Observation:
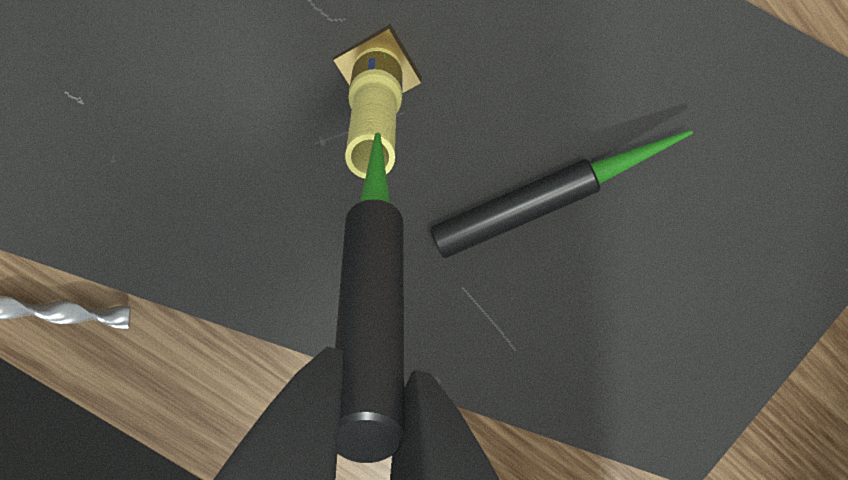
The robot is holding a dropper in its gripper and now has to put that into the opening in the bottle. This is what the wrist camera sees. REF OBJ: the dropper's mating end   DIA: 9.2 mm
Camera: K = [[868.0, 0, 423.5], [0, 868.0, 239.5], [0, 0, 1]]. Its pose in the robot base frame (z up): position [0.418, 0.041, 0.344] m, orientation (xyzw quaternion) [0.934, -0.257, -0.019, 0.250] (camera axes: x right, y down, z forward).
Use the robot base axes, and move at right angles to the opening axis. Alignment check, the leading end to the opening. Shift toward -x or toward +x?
-x

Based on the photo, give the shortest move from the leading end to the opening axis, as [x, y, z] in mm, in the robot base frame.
[-7.5, -7.6, -0.7]

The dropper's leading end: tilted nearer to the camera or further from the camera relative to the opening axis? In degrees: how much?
7° nearer

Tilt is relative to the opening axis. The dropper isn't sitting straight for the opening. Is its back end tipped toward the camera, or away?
Away

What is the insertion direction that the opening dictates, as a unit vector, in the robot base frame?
[0.09, 0.00, -1.00]

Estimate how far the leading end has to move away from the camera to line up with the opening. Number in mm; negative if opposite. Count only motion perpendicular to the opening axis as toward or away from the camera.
10.5

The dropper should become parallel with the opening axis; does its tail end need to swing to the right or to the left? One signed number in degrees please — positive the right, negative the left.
-1

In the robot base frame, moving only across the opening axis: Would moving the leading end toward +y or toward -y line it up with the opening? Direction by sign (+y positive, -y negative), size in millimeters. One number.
-7.6

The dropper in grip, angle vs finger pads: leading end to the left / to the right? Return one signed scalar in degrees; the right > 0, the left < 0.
-3
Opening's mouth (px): [370, 157]
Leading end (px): [377, 135]
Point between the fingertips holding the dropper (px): [370, 377]
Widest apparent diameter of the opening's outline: 38 px
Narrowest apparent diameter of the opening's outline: 34 px
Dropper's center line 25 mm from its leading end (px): [375, 183]
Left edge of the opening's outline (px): [351, 155]
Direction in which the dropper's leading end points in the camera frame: [-0.02, -0.61, 0.79]
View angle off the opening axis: 26°
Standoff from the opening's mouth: 6.8 mm
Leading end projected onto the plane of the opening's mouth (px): [378, 125]
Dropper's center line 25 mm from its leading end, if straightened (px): [374, 173]
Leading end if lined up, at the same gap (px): [369, 167]
